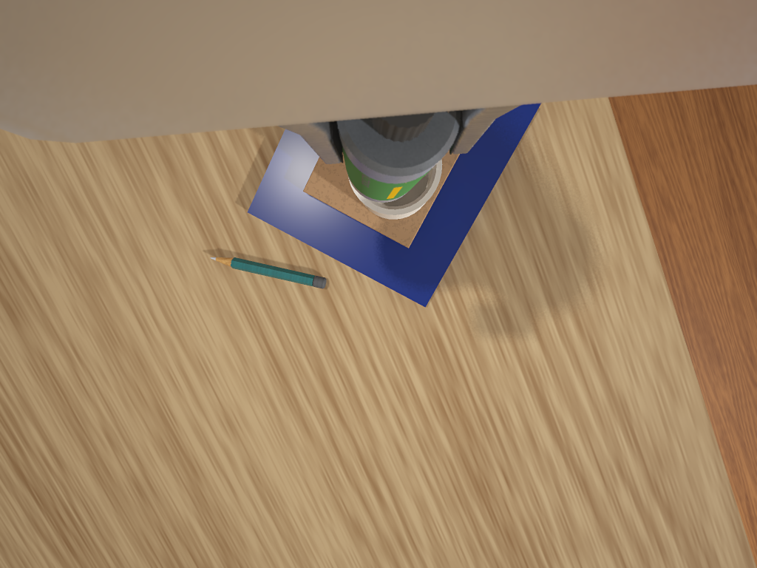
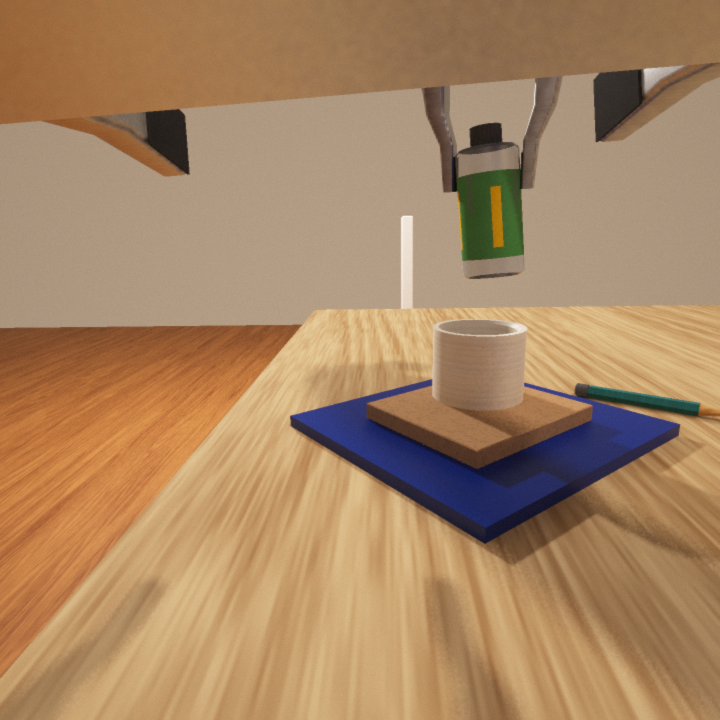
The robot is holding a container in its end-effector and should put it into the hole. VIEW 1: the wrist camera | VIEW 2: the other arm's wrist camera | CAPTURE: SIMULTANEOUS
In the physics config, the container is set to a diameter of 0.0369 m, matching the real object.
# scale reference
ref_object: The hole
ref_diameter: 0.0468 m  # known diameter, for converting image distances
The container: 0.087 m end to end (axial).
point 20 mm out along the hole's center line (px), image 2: (480, 295)
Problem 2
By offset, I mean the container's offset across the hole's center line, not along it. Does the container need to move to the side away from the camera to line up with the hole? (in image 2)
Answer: No
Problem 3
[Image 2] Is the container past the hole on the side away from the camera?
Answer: Yes
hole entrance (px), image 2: (479, 326)
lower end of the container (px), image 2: (493, 275)
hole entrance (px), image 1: (394, 166)
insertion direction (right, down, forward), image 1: [0.04, -0.14, 0.99]
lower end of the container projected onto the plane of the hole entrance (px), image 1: (383, 177)
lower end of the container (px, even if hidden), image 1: (382, 166)
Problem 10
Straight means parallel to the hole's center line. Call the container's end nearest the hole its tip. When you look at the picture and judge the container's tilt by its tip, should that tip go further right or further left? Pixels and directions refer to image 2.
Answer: The tip should go further left.
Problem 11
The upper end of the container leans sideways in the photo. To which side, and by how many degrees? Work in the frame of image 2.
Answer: Left, 6°
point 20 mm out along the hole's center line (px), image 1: (394, 158)
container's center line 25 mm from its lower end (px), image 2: (491, 234)
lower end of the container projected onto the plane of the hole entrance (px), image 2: (491, 325)
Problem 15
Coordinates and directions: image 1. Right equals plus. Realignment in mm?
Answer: 6.3 mm
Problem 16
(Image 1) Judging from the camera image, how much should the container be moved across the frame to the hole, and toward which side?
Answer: 6.3 mm toward the right
